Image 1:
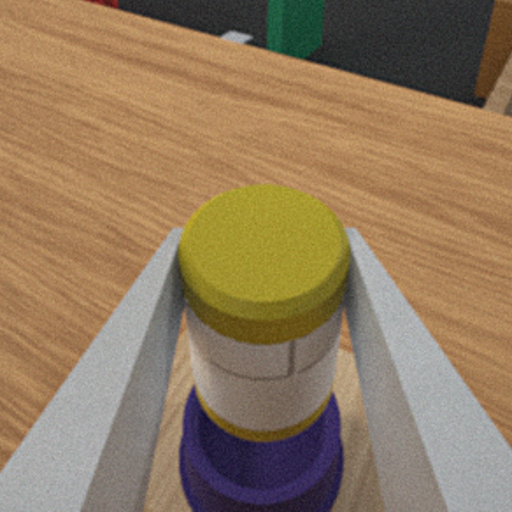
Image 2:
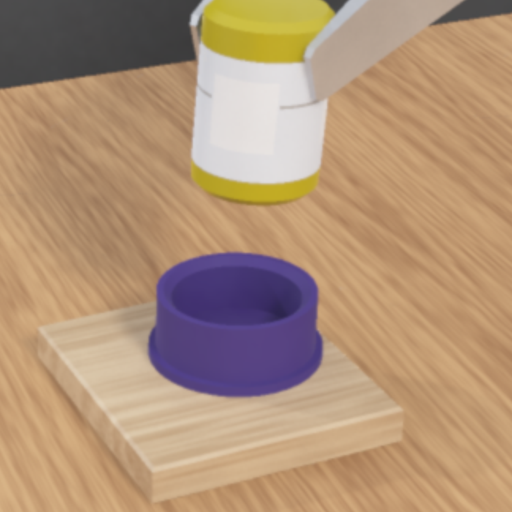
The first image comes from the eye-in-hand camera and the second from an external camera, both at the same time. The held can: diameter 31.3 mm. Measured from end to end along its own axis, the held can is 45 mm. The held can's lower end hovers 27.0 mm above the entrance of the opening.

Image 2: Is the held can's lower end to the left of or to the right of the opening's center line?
right

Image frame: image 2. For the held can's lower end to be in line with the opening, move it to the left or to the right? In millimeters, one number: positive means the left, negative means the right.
3

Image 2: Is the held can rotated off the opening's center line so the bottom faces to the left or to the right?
left

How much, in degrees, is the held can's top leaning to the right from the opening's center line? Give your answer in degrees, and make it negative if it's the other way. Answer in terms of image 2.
3.0

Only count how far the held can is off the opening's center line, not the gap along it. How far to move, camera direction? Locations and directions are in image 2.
5 mm toward the camera.

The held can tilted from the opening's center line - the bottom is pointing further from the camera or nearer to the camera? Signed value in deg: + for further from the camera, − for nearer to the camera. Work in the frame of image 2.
-3.2

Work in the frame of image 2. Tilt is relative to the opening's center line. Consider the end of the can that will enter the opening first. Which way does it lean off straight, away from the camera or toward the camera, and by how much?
Toward the camera, 3.2°
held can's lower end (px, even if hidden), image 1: (264,372)
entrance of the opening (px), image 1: (261,416)
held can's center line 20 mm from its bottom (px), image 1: (264,319)
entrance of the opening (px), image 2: (236,289)
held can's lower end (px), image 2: (253,184)
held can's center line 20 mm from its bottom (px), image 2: (260,107)
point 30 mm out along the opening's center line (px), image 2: (240,181)
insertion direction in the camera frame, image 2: [0.04, 0.84, 0.54]
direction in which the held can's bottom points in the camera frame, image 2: [-0.02, 0.87, 0.50]
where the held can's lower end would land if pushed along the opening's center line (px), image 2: (249,280)
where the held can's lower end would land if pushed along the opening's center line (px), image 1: (263,439)
